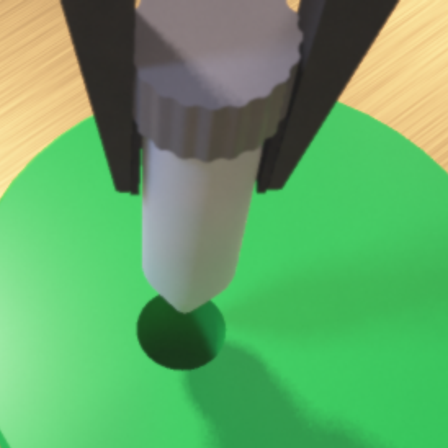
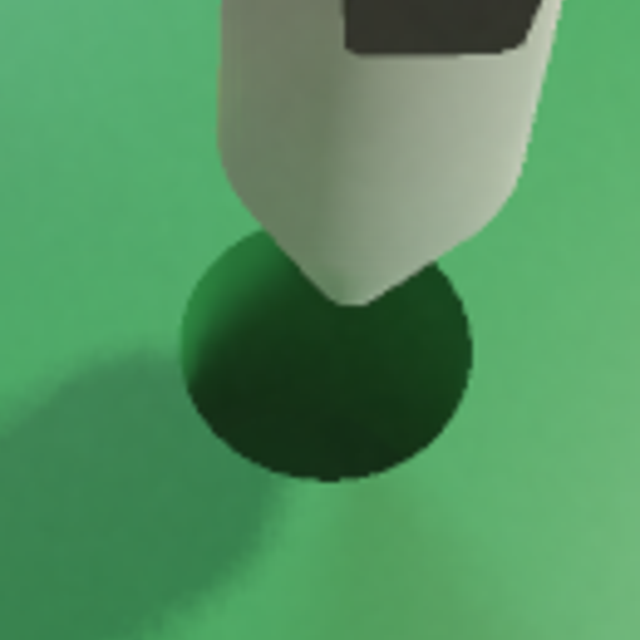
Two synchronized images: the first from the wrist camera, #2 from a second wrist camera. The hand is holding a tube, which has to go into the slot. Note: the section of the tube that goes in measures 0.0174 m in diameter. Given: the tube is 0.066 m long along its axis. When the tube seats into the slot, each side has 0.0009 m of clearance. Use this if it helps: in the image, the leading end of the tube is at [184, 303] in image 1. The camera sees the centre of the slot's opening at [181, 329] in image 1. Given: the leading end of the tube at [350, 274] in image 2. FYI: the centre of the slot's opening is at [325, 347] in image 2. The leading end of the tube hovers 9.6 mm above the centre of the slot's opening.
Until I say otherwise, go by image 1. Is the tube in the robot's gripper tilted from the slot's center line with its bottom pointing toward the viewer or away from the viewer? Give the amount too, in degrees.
away, 0.4°

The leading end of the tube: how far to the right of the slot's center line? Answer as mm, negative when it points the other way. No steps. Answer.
-0.1

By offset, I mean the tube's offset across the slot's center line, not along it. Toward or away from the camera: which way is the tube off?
Away from the camera

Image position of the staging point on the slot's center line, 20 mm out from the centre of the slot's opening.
[189, 280]

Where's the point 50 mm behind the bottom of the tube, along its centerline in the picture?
[203, 127]

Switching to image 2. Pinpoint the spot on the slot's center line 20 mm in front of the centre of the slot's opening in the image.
[348, 186]

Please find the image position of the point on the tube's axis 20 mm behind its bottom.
[377, 83]

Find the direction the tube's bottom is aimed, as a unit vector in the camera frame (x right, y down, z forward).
[0.00, 0.31, 0.95]

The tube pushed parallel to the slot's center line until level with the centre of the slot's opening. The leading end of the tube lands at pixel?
[339, 347]

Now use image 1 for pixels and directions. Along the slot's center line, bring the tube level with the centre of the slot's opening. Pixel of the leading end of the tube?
[181, 325]
